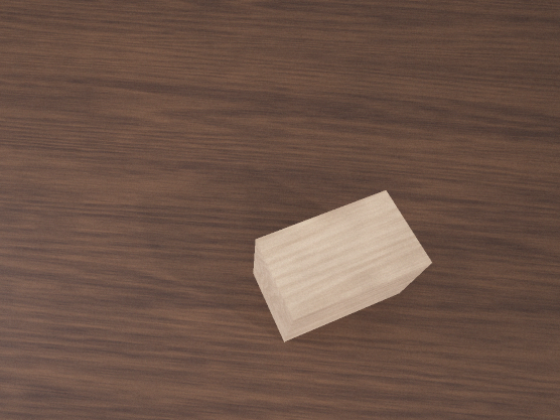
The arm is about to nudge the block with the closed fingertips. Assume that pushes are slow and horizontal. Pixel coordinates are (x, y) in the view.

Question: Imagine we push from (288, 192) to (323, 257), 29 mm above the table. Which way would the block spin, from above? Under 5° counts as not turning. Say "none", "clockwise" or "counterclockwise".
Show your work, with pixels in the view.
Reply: In the view, it goes mostly down.
The center of mass is at (333, 268).
The push's line passes through the center of mass.
Pushing down, through the center of mass, slides it with almost no turn.
Answer: none
